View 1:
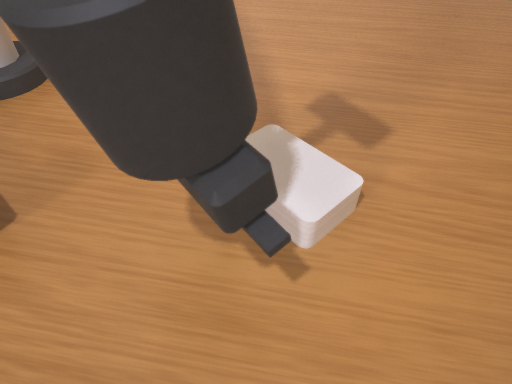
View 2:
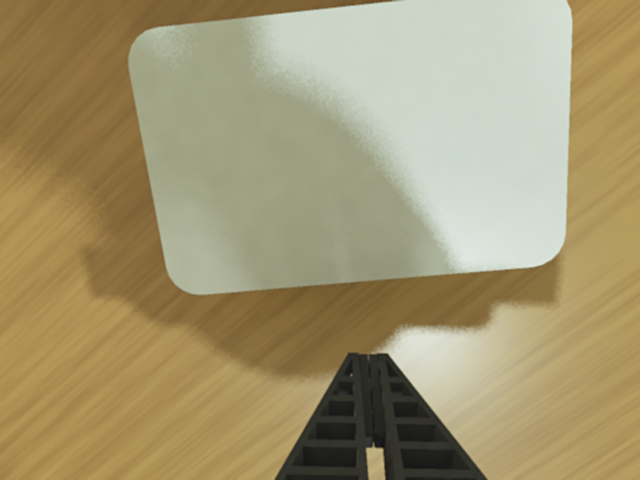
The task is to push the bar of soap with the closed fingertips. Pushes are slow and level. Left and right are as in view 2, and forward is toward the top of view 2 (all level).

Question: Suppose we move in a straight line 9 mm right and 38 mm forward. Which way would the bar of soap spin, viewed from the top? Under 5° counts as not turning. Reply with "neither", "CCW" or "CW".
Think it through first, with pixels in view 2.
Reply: The push goes from (367, 359) to (411, 214).
In view 2, it goes mostly up.
The center of mass is at (352, 147).
The push's line passes right of the center of mass.
Pushing up, right of the center of mass, turns it counterclockwise.
Answer: CCW

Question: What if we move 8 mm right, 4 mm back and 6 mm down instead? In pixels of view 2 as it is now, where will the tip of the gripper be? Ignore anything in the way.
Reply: (394, 362)
